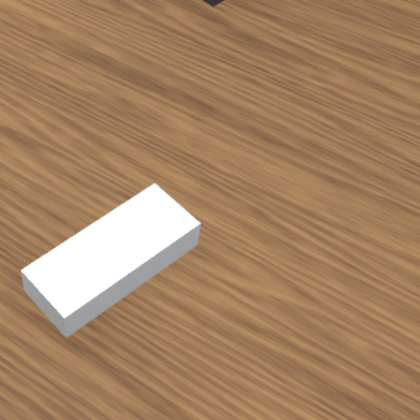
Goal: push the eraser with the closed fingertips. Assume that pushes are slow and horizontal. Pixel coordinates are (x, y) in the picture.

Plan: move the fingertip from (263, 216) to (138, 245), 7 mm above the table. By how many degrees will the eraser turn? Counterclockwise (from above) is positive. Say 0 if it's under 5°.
0
